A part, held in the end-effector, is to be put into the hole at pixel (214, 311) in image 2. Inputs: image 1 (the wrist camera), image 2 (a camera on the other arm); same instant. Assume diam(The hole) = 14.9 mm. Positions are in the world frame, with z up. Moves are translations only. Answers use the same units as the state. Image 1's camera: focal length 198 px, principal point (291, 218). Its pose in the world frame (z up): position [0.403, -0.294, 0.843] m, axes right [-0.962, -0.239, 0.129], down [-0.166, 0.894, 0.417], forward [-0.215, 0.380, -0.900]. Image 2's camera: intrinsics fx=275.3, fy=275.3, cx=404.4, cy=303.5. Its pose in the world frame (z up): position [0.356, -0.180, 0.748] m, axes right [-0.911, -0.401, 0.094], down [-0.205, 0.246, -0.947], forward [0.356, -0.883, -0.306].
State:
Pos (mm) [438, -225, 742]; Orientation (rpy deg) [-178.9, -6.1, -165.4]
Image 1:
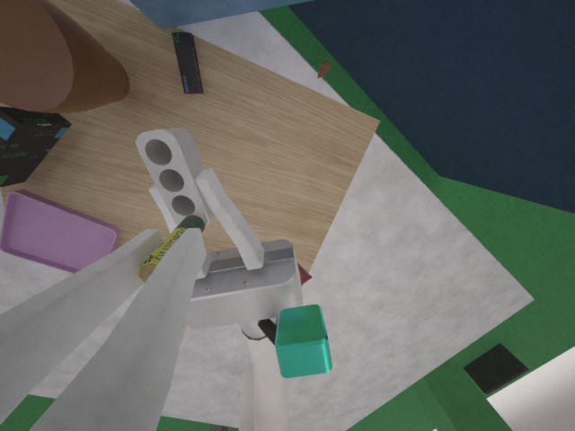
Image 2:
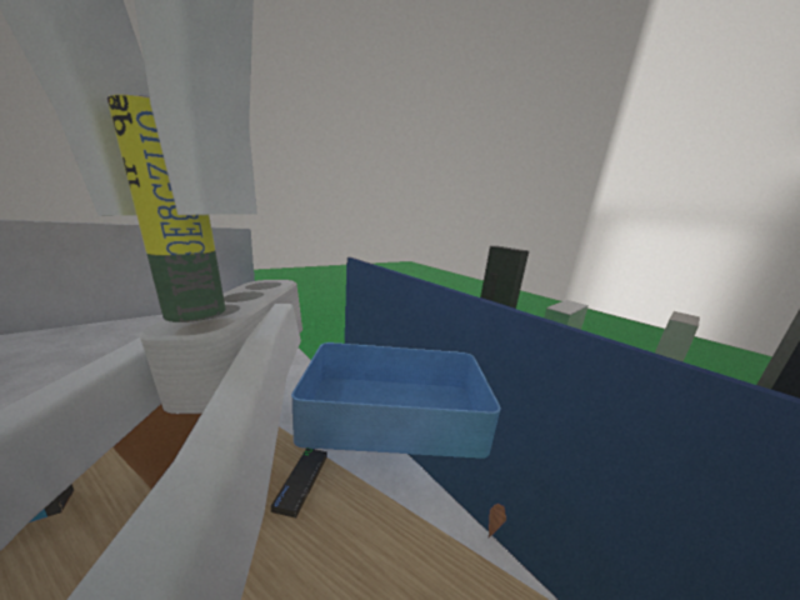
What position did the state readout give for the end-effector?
[438, -225, 742]
